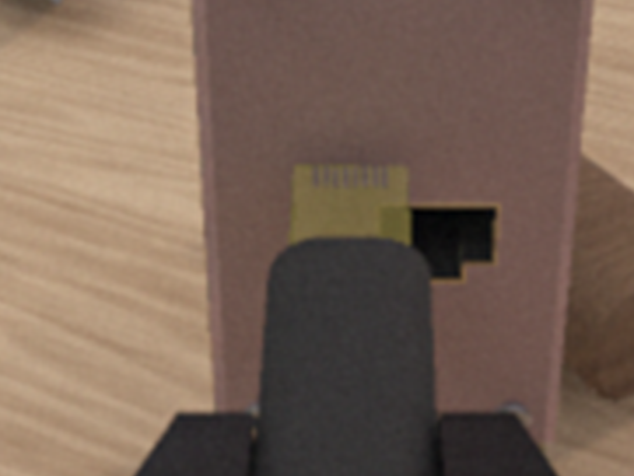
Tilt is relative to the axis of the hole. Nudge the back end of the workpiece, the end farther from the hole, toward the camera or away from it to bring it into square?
Toward the camera

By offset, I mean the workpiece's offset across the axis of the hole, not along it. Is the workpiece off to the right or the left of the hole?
It's off to the left.

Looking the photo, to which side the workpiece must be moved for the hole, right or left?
Right

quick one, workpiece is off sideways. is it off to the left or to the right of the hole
to the left

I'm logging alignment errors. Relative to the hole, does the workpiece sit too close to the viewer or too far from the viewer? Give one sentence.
It sits too close to the viewer.

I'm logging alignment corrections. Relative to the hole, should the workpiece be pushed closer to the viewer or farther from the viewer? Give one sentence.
It should be pushed farther from the viewer.

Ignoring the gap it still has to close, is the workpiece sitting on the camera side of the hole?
Yes
